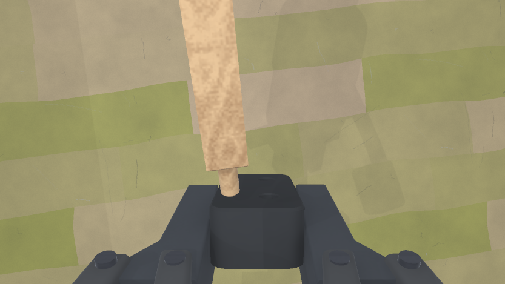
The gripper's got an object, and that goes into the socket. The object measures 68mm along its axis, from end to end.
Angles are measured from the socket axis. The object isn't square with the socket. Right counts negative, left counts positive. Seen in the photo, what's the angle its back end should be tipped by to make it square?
-4.6°
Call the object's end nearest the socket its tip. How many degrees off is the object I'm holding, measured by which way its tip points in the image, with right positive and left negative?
4.6°
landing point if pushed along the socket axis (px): (227, 197)
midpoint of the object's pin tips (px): (227, 170)
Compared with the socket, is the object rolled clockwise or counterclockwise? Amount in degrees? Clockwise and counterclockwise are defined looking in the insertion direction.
counterclockwise, 7.2°
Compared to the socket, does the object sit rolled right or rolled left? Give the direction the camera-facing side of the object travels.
right
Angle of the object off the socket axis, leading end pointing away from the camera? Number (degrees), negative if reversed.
18.5
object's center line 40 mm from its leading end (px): (207, 16)
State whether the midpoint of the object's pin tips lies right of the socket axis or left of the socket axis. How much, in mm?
left, 11.9 mm
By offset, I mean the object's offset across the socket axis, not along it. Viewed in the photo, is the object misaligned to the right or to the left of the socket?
Left
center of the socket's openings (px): (267, 186)
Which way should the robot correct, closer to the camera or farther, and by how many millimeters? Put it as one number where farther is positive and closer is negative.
+14.2 mm
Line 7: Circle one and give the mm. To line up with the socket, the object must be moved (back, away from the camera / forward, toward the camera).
Back, away from the camera, 14.2 mm
